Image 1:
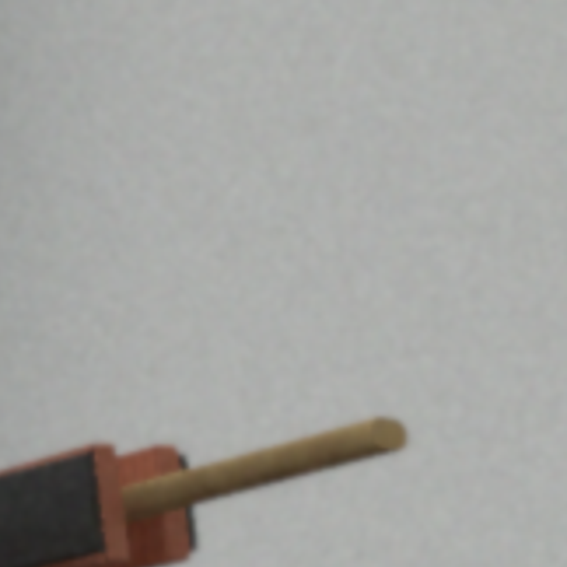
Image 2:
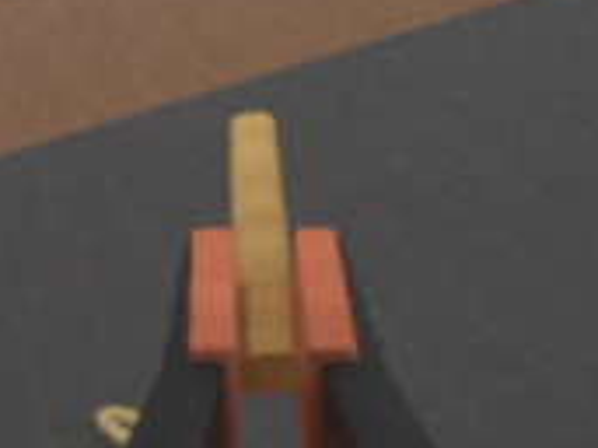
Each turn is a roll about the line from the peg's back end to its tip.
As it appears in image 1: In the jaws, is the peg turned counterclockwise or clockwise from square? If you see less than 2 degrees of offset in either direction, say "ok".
Clockwise
